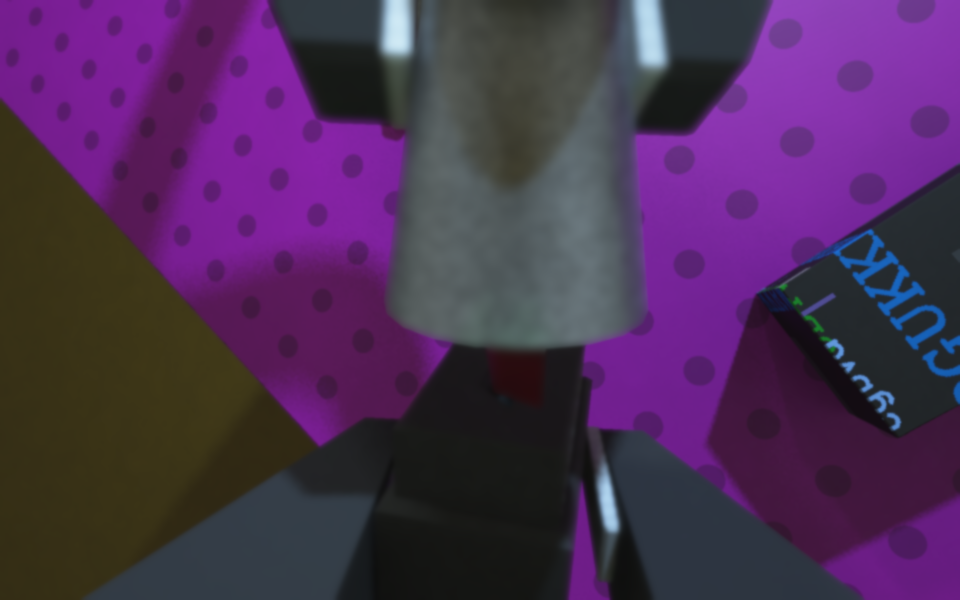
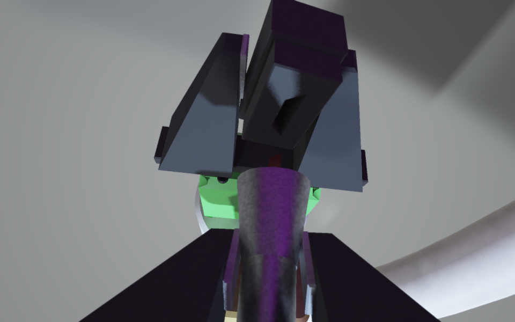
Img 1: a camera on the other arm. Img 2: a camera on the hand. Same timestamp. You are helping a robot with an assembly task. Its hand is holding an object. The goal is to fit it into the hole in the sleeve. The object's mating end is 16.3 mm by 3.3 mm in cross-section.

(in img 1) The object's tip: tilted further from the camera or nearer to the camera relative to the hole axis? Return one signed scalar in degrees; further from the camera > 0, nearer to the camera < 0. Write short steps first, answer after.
If it were straight, the object would be seen about 63° from end-on
It's seen about 64° from end-on
Its back end leans 64 - 63 = 1° further from the camera, so its tip points nearer to the camera
So: -1

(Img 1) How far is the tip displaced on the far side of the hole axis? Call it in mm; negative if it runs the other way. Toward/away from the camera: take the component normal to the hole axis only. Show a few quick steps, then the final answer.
Img 1: tip at (507, 362), hole at (508, 366)
Img 2: tip at (274, 167), hole at (285, 115)
Let g be the gap along the axis, d the offset away from img 1's camera, and s the offset to the right in img 1
s ≈ -0.2 mm
In img 1 it looks 0.3 mm out along the axis: 0.89 g + 0.45 d = 0.3
In img 2 it looks 15.0 mm out along the axis: 0.77 g - 0.62 d + 0.11 s = 15.0
Solving: g = 7.7 mm, d = -14.6 mm
So: -14.6

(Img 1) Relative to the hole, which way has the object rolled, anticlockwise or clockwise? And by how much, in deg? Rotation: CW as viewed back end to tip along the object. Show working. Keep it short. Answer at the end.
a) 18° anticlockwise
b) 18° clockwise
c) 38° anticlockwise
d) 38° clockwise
Across its tip, its midline runs from (489, 363) to (524, 362)
Matched to the hole, that would run from (489, 360) to (524, 364)
So it's rolled about 18° anticlockwise
So: a

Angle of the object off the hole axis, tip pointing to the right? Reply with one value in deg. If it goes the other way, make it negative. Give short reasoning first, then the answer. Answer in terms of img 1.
Tip at (507, 362)
20 mm back along its center line: (514, 123)
If it were straight, that would be at (519, 123)
The difference has a component of 4.7 px to the left
At about 13.28 px/mm, that's 4.7 / 13.28 = 0.4 mm
Its back end leans asin(0.4 / 20) = 1° that way, so its tip points to the right
So: +1
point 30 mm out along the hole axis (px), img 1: (523, 92)
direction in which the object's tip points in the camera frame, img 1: [-0.01, 0.94, 0.33]
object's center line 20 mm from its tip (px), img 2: (270, 234)
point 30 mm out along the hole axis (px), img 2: (283, 226)
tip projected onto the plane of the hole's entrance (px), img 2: (275, 145)
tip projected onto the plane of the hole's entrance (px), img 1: (503, 438)
